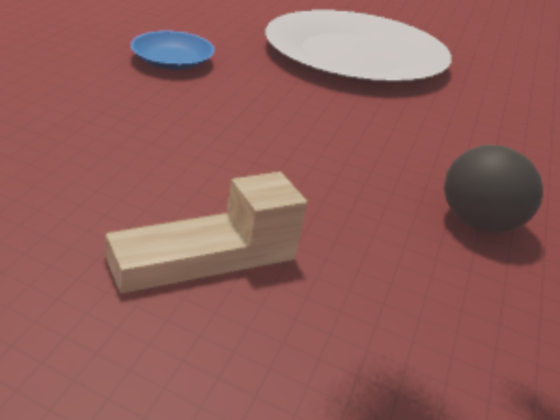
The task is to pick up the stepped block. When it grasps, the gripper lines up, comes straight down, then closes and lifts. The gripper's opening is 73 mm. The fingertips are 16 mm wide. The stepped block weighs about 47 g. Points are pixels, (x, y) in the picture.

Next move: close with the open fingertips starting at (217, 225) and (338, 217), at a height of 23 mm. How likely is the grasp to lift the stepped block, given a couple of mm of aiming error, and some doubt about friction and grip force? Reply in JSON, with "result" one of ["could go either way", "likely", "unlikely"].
{"result": "likely"}
